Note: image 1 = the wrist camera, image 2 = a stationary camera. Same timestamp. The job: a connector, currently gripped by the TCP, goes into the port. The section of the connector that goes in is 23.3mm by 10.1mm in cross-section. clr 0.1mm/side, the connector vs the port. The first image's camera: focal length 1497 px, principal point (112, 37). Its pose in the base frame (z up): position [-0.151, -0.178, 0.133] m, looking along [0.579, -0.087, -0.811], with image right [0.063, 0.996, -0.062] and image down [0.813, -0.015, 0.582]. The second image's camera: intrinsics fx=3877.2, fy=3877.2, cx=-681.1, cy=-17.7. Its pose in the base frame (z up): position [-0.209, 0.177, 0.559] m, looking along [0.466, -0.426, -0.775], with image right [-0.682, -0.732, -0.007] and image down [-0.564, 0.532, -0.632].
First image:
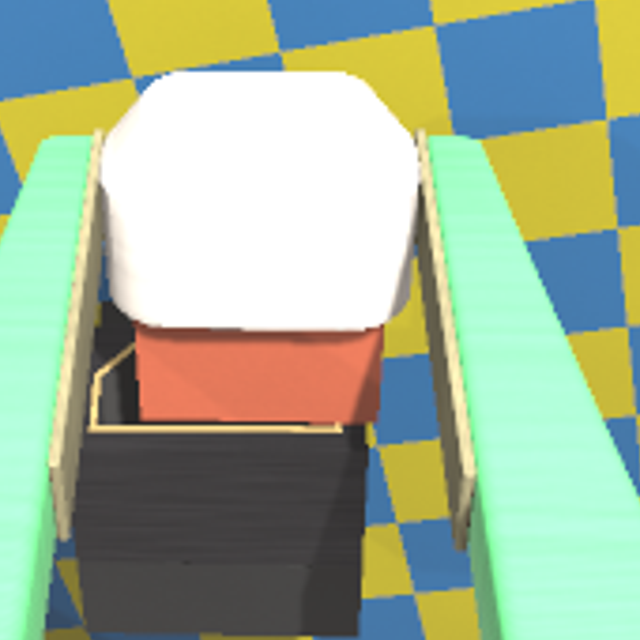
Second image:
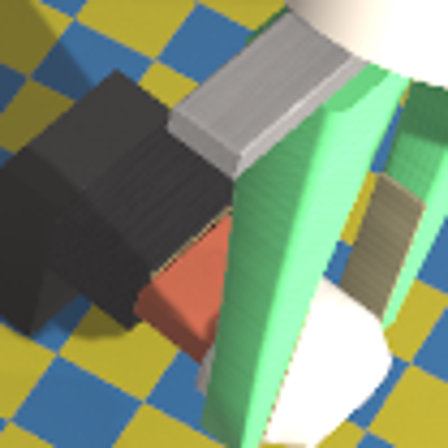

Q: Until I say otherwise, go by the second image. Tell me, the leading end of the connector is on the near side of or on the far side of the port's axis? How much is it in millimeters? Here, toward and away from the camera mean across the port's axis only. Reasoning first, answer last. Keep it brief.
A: The second image: tip at (178, 269), port at (194, 253)
The first image: tip at (258, 383), port at (214, 385)
Let g be the gap along the axis, d the offset away from the second image's camera, and s the offset downward in the second image
s ≈ 3.7 mm
In the second image it looks -0.4 mm out along the axis: 0.96 g + 0.27 d = -0.4
In the first image it looks 4.4 mm across the axis (right is positive): -0.53 d + 0.85 s = 4.4
Solving: g = 0.2 mm, d = -2.4 mm
=> 2.4 mm to the near side
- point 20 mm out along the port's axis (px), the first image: (209, 241)
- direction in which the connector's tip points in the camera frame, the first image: [0.06, 0.82, 0.57]
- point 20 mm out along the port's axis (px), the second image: (290, 326)
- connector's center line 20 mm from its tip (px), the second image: (274, 343)
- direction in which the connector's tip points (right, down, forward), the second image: [-0.68, -0.57, 0.46]
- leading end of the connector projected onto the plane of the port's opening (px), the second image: (177, 268)
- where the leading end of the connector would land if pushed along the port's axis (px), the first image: (258, 385)
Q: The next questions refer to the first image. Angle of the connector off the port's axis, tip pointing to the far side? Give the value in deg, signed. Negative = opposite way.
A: 0
